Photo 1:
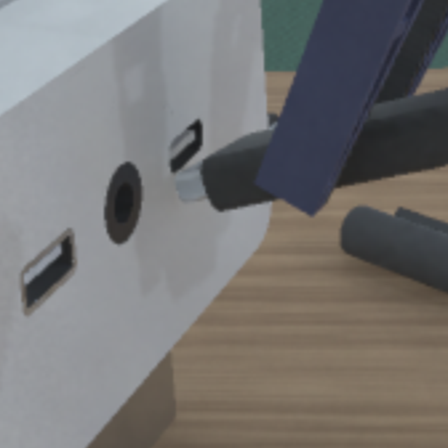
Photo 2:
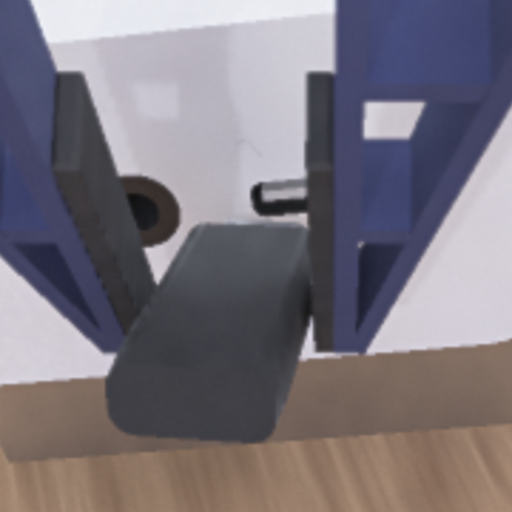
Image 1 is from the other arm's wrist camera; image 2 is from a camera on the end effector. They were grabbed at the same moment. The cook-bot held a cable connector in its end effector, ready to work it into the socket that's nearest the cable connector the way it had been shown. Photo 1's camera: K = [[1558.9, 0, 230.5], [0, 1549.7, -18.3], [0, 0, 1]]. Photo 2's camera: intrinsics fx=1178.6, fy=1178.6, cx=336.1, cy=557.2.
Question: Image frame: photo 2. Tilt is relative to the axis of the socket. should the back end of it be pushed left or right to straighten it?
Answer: right
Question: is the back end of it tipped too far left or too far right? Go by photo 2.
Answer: left
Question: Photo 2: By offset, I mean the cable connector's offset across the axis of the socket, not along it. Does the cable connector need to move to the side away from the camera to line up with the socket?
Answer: No
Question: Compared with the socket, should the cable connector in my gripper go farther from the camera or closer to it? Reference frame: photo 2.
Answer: It should go closer to the camera.
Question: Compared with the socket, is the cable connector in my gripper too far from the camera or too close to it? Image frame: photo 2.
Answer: It's too far from the camera.
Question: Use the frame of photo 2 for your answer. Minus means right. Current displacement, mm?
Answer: 4 mm
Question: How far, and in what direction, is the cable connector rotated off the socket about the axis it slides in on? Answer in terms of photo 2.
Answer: 6 degrees clockwise
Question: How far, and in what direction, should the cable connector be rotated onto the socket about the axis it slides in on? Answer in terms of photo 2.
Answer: 6 degrees counterclockwise
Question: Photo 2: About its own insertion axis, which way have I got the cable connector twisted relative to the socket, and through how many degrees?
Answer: Clockwise, through 6 degrees.
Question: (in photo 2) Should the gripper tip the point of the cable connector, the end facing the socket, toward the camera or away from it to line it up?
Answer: Toward the camera
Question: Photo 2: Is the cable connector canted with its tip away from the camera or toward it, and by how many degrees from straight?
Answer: Tip away from the camera, 18°
